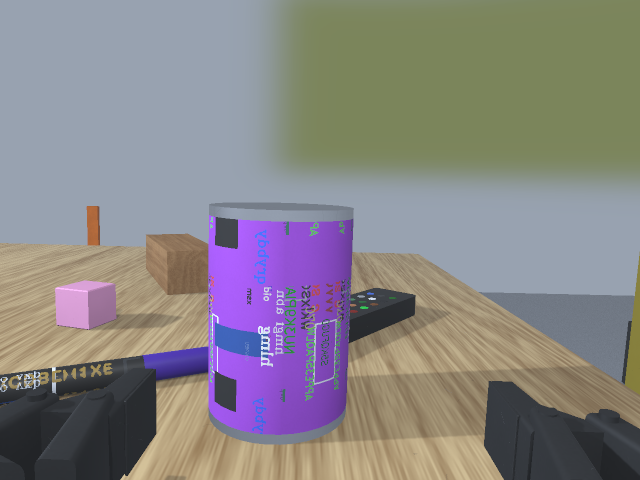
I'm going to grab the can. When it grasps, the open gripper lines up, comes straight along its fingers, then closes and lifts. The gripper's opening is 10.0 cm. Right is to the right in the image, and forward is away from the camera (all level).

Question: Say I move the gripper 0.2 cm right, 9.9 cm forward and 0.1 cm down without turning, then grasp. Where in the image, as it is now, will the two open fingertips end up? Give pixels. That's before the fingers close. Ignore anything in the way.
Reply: [226, 315] and [422, 322]

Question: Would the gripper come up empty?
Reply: Yes.

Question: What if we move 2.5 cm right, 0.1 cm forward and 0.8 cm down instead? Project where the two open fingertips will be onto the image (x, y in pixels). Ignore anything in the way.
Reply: [238, 427] and [563, 439]

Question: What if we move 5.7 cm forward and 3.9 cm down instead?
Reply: [202, 426] and [433, 435]

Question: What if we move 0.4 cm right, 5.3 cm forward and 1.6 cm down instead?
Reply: [209, 380] and [449, 389]
